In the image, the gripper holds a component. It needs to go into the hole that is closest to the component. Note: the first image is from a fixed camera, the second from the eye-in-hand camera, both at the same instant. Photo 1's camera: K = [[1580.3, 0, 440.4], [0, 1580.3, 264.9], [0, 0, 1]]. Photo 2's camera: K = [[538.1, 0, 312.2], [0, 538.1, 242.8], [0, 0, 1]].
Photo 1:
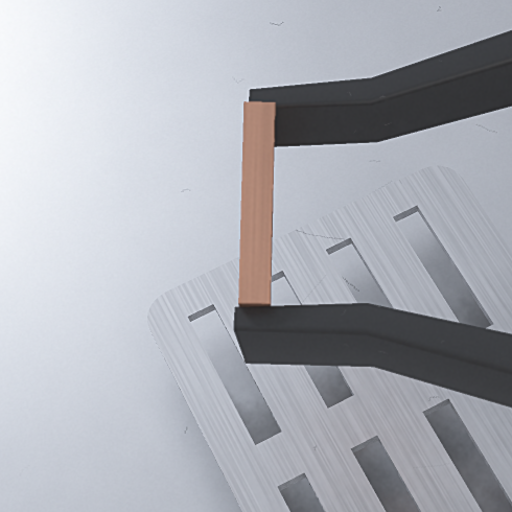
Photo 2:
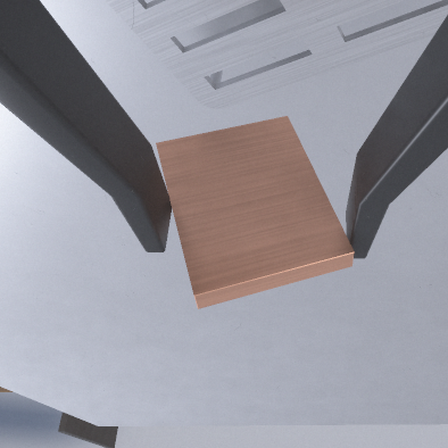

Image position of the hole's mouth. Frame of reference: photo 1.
[304, 337]
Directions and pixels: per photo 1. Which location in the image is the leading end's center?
[258, 258]
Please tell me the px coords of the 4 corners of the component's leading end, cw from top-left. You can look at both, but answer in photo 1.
[246, 172], [273, 173], [269, 346], [242, 345]
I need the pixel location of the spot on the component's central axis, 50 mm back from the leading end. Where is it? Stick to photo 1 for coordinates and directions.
[257, 212]
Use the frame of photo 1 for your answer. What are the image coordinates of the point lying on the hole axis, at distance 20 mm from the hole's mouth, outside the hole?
[294, 302]
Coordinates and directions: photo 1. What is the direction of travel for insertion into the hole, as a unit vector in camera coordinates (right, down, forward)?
[0.06, 0.51, 0.86]
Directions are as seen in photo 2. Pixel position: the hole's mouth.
[226, 24]
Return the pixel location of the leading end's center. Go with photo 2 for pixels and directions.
[224, 136]
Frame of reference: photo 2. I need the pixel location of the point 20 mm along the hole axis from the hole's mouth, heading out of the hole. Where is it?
[221, 64]
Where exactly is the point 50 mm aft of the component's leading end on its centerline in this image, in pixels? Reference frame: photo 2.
[266, 250]
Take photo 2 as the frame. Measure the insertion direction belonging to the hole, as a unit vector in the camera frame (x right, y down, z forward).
[0.01, -0.88, 0.48]
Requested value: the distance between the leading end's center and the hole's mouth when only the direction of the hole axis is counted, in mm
47.6 mm
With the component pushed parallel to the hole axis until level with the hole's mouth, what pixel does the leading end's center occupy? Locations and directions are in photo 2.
[235, 36]
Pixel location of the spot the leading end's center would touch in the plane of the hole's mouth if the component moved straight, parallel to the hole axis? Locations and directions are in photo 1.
[285, 347]
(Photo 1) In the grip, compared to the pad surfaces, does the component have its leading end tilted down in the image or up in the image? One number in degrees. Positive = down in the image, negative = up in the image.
-19
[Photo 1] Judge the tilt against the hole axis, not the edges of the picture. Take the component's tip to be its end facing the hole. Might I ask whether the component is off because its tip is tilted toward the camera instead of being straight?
No
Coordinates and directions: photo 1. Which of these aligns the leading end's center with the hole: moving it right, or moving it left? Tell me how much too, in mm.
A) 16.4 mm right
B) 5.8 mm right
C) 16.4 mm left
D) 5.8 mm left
B
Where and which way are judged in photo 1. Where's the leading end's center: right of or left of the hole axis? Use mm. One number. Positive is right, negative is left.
-5.8
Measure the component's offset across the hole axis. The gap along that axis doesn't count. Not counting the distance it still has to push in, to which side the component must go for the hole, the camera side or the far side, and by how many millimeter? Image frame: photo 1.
To the far side, 1.3 mm.
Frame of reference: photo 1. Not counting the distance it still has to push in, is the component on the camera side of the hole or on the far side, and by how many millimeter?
On the camera side, 1.3 mm.
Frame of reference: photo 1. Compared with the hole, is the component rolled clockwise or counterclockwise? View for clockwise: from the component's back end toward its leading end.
clockwise
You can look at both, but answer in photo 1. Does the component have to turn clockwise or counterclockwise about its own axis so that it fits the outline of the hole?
counterclockwise
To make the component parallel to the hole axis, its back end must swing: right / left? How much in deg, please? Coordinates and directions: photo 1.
left, 3°
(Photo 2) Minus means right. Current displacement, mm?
-3.8 mm
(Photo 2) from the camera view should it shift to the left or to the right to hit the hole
to the left
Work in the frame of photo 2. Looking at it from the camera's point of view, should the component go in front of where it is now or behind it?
front
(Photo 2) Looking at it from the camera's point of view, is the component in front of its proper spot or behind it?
behind
